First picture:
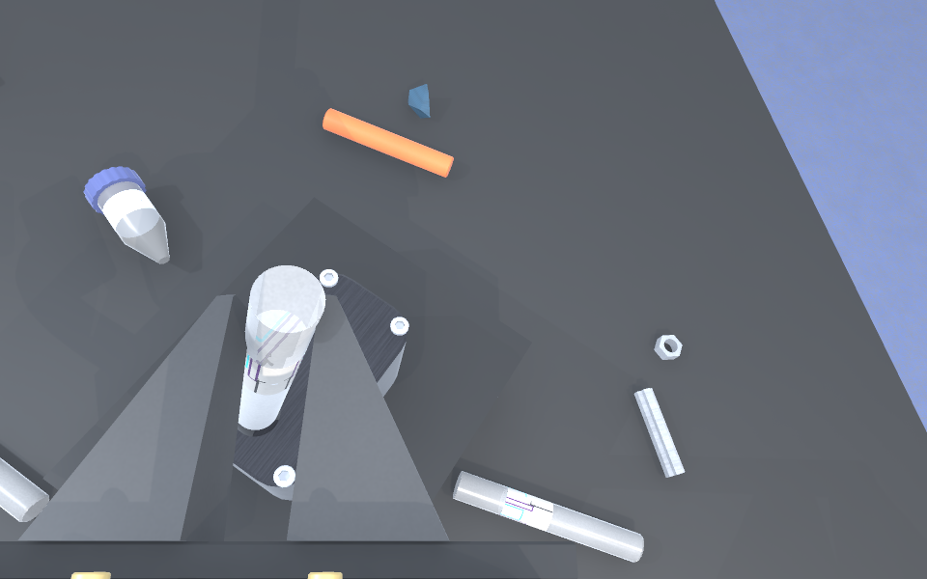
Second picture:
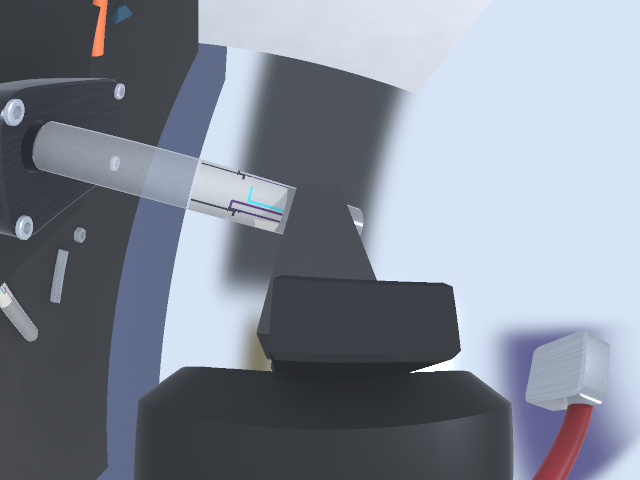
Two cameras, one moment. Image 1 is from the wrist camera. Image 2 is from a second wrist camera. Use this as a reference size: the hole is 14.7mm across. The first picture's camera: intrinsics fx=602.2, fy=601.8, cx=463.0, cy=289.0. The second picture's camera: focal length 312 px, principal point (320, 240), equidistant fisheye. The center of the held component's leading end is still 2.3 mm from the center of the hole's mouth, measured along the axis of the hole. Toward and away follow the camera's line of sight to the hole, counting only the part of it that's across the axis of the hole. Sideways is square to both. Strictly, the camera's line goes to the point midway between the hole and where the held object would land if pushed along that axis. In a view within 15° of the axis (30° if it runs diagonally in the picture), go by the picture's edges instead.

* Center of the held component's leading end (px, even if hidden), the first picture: (256, 409)
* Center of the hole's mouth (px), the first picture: (256, 413)
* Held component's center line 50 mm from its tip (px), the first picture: (269, 365)
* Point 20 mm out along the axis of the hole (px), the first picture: (247, 398)
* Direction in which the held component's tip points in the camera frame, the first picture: [-0.36, 0.39, 0.85]
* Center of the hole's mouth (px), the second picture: (36, 146)
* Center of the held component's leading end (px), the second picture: (44, 144)
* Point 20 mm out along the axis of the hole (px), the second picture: (91, 151)
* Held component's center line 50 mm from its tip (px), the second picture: (204, 187)
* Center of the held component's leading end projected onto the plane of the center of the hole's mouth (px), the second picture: (38, 144)
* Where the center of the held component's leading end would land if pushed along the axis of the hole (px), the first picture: (257, 410)
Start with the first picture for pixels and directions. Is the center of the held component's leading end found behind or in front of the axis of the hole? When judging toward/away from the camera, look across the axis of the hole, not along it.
Behind
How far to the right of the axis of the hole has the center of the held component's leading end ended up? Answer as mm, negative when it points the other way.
+0.6
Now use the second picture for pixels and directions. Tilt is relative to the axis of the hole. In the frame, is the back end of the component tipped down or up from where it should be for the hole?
down
